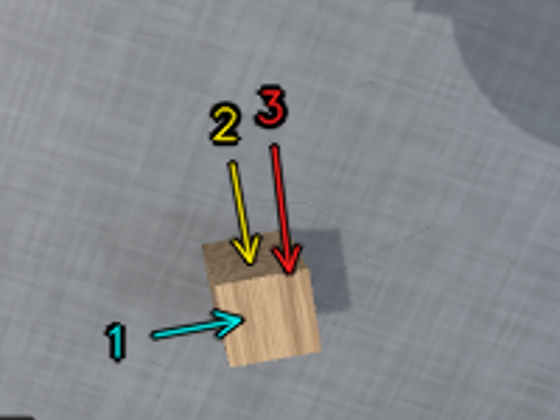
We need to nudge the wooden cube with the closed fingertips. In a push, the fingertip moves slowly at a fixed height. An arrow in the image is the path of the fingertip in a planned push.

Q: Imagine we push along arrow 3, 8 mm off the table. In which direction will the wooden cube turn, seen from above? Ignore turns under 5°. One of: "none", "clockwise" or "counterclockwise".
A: clockwise
